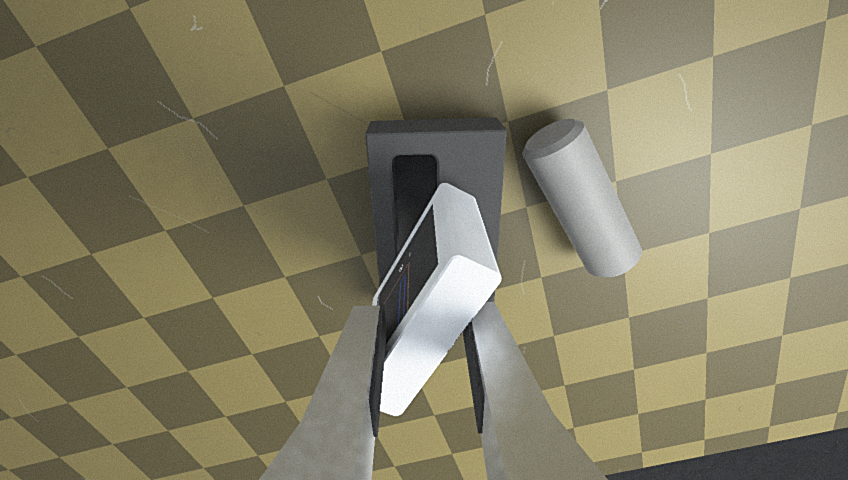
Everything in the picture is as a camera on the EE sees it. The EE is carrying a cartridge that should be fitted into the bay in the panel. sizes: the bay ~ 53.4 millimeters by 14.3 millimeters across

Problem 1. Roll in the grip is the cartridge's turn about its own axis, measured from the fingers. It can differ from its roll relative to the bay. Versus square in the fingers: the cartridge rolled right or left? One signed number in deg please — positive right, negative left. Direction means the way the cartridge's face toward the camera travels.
29.7
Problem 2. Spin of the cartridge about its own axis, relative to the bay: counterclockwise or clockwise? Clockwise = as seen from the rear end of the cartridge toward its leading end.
Clockwise
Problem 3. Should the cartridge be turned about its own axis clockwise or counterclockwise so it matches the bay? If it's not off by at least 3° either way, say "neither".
Counterclockwise
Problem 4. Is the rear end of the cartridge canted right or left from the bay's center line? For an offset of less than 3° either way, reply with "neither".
neither
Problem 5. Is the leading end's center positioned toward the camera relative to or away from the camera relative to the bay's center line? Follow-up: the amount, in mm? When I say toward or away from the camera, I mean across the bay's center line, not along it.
Away, 6 mm
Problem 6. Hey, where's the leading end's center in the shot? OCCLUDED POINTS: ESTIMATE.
[421, 252]
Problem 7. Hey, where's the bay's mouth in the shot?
[416, 231]
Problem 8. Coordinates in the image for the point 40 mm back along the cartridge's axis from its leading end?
[422, 332]
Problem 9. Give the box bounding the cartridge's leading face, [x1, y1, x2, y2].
[373, 182, 475, 312]
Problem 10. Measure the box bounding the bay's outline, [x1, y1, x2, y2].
[391, 154, 438, 295]
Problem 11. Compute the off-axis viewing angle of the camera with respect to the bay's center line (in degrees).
27.3°
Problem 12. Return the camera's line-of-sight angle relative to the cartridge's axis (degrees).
30.3°
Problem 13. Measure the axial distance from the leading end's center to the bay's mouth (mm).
5 mm
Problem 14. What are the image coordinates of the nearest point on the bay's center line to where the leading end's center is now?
[416, 238]
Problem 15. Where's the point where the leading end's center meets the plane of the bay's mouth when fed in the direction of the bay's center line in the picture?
[420, 245]
